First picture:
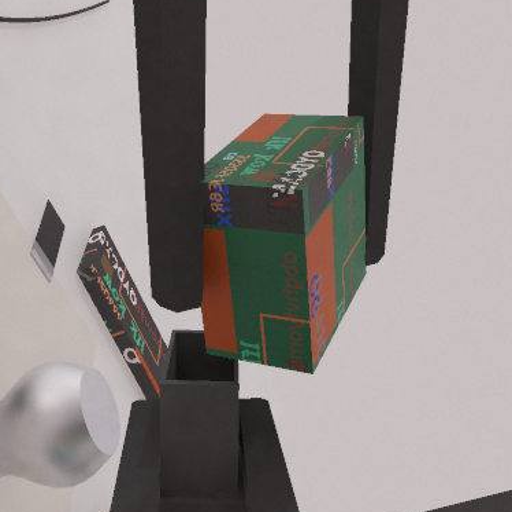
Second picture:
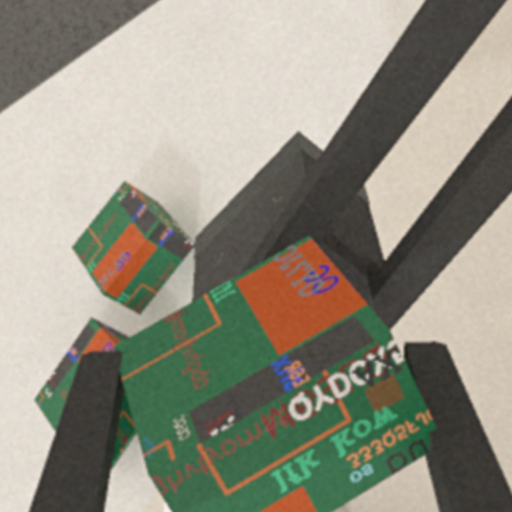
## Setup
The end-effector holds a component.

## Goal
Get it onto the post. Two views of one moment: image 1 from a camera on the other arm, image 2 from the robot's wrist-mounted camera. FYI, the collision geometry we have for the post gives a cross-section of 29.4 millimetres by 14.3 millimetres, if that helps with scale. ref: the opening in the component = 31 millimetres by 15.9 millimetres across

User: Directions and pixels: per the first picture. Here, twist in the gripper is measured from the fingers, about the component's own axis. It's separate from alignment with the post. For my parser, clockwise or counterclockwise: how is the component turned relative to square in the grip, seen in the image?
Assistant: counterclockwise

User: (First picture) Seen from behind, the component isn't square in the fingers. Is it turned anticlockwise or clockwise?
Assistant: anticlockwise

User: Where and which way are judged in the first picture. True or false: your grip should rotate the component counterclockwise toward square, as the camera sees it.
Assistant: False

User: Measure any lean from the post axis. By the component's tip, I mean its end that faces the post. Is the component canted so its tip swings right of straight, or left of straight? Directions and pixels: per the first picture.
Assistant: Right

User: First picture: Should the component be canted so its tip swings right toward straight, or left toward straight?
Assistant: Left

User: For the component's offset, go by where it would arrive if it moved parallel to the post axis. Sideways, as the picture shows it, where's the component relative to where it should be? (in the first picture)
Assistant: Too far right

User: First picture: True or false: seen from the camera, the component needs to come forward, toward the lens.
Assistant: False

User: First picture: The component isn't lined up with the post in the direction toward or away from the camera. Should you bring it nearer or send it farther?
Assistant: Farther

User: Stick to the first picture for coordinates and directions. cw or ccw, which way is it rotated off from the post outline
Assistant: cw

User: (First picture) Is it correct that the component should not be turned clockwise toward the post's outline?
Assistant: Yes

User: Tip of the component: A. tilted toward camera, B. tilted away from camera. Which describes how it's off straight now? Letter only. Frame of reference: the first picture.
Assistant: B

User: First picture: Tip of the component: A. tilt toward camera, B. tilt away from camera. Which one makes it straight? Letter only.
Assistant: A

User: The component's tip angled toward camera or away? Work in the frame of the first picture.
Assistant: away
